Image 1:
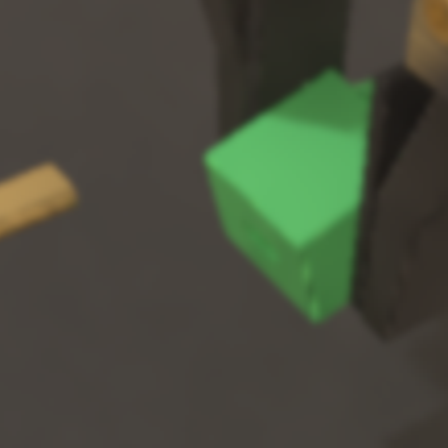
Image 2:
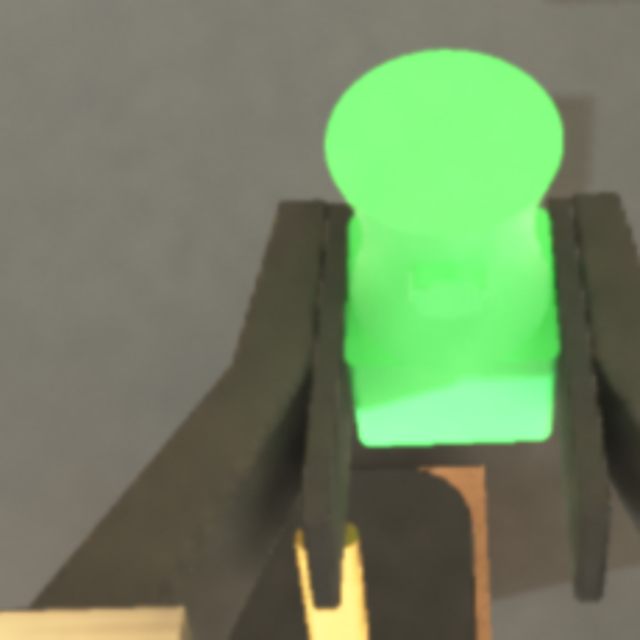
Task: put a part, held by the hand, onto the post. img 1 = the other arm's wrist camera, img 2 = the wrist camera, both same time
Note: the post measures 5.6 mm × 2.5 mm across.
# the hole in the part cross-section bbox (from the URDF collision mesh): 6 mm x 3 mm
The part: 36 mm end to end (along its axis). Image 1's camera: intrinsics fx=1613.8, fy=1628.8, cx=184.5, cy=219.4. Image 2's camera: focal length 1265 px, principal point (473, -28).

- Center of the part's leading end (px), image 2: (454, 369)
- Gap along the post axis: 15.3 mm
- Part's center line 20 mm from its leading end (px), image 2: (449, 258)
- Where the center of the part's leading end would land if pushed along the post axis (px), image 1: (128, 302)

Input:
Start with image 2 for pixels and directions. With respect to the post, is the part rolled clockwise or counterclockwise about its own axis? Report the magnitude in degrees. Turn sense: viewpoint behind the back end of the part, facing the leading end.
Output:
0.0°
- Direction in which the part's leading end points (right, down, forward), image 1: [-0.80, 0.55, -0.23]
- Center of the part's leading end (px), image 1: (260, 240)

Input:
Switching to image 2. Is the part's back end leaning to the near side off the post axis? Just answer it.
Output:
Yes

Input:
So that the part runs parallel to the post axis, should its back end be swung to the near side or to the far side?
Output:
Far side
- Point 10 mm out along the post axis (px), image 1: (149, 148)

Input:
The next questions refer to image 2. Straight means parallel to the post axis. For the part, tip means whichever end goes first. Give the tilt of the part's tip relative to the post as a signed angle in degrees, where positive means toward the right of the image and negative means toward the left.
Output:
+1.8°

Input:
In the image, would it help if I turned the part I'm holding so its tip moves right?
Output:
No
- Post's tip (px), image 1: (62, 185)
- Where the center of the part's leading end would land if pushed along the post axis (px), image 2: (456, 474)
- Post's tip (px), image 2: (326, 536)
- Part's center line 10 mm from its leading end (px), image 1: (339, 184)

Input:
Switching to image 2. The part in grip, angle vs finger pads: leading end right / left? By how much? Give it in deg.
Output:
0.6° right
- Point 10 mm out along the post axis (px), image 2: (318, 469)

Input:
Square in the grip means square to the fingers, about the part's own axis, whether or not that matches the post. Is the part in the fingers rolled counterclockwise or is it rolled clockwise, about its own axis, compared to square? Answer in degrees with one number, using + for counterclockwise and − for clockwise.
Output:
0.1

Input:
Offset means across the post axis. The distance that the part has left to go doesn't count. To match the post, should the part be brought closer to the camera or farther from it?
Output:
Closer

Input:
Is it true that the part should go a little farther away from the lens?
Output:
No

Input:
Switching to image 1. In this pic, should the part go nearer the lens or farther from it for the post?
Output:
Farther

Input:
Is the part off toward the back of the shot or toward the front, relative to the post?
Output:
Toward the front
